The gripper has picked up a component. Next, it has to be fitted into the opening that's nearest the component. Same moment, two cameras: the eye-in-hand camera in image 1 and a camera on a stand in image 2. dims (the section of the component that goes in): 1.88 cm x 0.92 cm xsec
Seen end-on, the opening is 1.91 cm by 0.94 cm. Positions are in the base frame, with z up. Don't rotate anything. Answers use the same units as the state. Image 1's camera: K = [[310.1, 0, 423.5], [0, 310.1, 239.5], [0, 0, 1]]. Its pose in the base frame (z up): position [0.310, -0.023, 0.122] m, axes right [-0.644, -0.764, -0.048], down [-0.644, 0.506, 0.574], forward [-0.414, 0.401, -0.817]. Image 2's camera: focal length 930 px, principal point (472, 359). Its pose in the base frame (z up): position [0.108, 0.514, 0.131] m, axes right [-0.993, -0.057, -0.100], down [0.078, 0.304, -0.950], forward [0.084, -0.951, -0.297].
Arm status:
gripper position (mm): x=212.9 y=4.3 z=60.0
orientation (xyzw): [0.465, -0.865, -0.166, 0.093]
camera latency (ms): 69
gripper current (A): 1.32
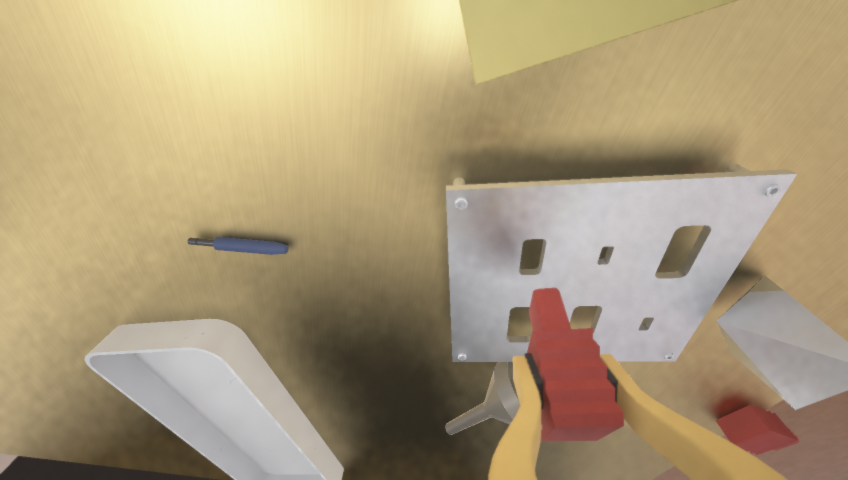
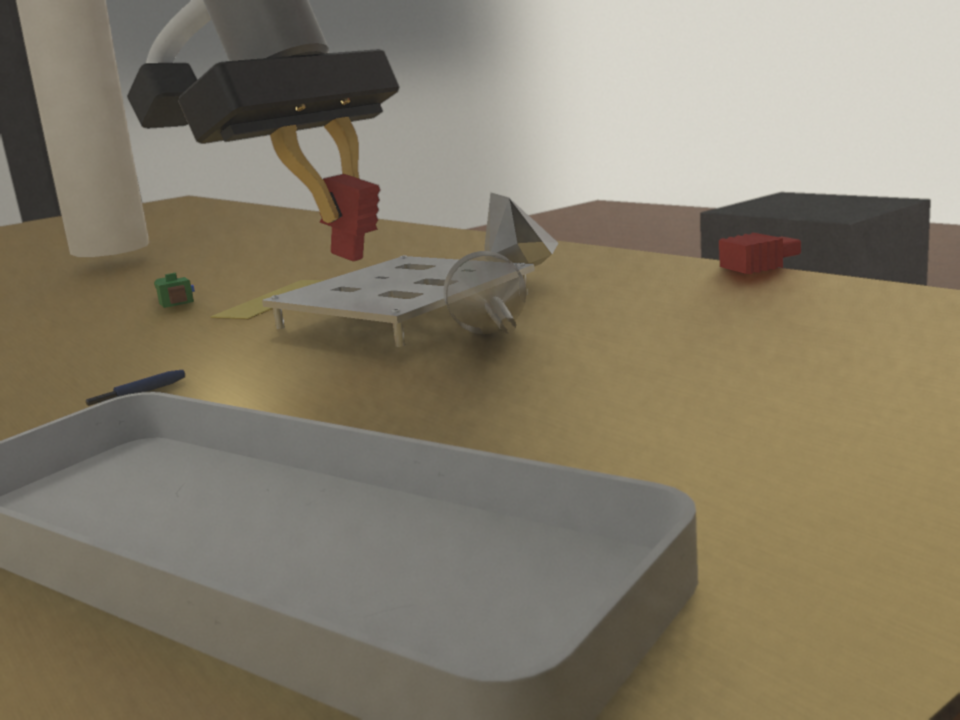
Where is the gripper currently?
x=212.9 y=4.3 z=60.0
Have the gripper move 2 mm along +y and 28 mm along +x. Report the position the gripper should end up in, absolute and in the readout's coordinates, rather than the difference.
x=240.9 y=6.3 z=60.0
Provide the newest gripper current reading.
1.32 A
